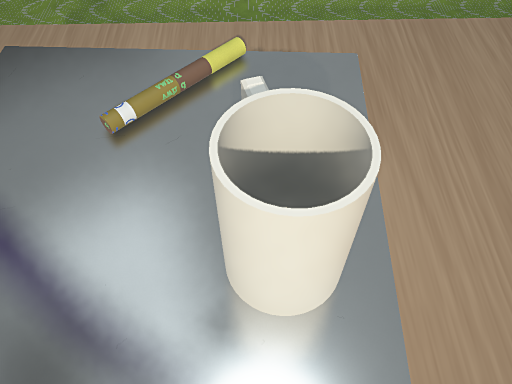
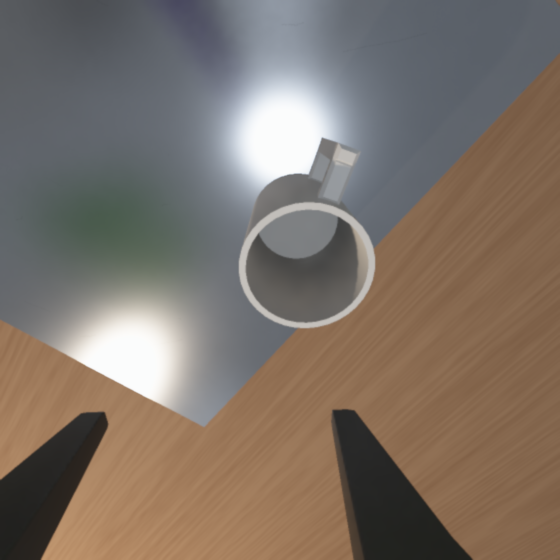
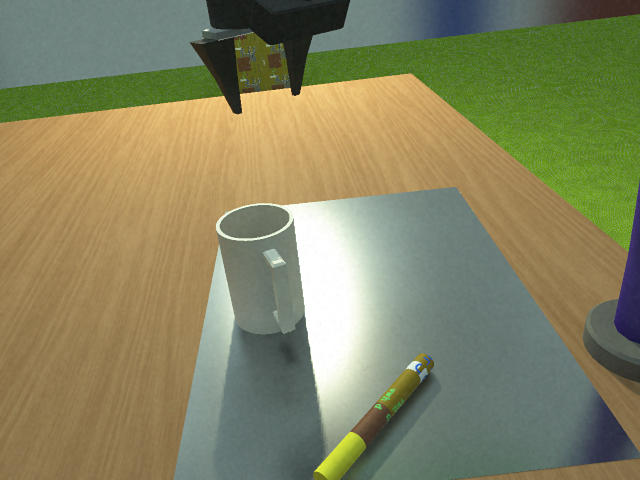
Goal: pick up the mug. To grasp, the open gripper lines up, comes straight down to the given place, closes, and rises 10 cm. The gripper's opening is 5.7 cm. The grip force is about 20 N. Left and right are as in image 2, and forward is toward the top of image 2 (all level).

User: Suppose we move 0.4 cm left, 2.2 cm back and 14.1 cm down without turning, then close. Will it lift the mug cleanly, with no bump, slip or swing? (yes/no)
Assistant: yes

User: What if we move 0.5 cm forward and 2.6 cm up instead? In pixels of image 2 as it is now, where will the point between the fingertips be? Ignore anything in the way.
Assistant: (194, 513)

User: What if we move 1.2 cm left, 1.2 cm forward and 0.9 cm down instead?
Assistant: (175, 359)

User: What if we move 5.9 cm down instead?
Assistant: (241, 304)
